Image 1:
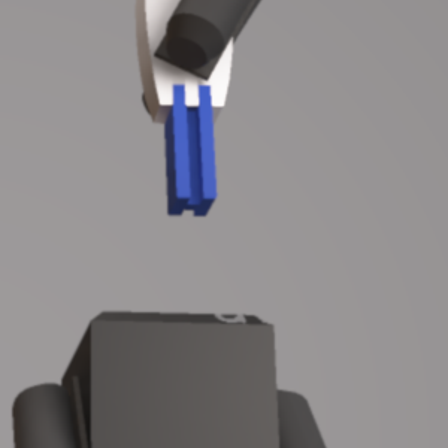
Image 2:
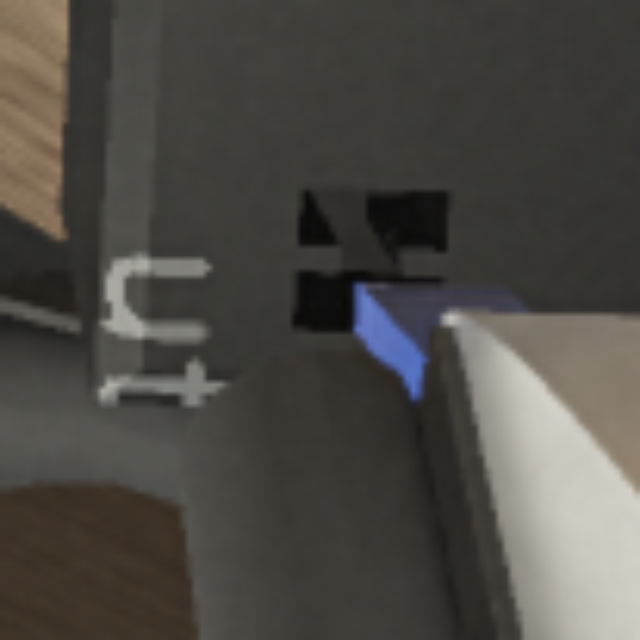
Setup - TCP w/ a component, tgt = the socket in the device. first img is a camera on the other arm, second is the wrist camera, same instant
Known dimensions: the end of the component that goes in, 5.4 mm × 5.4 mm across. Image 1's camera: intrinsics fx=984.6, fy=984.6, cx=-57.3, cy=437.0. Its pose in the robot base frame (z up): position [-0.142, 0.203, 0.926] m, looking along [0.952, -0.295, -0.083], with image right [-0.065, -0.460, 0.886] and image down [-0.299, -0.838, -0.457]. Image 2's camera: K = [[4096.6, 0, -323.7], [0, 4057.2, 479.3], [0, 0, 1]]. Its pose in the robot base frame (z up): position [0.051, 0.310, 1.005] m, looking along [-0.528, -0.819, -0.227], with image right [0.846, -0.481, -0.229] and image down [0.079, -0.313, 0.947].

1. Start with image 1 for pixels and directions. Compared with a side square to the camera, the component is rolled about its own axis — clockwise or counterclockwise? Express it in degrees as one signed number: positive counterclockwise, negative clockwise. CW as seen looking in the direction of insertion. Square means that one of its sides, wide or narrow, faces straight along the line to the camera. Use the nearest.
16

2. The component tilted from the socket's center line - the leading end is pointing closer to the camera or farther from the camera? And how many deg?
closer, 4°

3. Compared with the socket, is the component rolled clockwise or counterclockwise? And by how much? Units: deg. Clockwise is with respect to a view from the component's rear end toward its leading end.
0°

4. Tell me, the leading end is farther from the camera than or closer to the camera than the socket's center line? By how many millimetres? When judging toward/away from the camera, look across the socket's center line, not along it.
farther, 0.2 mm

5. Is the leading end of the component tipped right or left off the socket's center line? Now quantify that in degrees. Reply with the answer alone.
right, 1°

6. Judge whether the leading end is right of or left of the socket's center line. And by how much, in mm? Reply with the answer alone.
right, 0.2 mm

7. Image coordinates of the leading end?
[191, 207]

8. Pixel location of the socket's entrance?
[193, 335]

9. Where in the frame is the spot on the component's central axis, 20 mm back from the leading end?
[186, 80]

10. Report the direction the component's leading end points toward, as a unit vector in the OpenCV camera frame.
[-0.02, 0.97, -0.26]

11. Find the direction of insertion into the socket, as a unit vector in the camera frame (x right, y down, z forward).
[-0.02, 0.98, -0.20]

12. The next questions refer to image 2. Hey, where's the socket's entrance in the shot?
[371, 261]

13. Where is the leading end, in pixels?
[425, 355]

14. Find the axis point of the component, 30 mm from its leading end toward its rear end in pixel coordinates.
[608, 556]

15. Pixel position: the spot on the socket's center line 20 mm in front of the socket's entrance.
[427, 357]

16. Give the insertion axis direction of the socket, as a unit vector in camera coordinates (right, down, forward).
[0.06, -0.23, 0.97]

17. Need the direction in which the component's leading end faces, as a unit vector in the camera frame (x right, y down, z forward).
[-0.01, -0.23, 0.97]

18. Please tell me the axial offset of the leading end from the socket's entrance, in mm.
18.4 mm

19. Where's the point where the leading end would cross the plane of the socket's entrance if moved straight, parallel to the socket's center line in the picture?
[374, 267]

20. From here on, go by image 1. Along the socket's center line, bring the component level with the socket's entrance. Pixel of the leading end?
[195, 336]

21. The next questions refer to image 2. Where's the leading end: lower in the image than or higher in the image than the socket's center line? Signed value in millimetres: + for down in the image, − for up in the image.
0.2
